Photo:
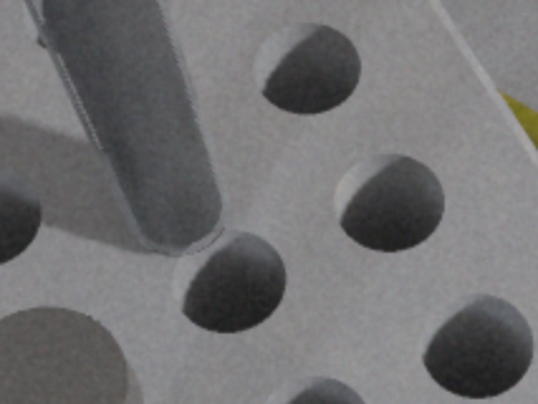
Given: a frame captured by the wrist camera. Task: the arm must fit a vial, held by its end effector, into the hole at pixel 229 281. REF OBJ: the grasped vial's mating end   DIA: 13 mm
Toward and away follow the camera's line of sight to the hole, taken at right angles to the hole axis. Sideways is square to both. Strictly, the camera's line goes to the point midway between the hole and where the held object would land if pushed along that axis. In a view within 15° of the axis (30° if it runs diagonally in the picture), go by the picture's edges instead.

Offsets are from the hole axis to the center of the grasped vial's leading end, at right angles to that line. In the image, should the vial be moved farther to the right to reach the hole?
Yes

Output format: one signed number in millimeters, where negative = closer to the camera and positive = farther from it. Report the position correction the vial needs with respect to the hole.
-10.5
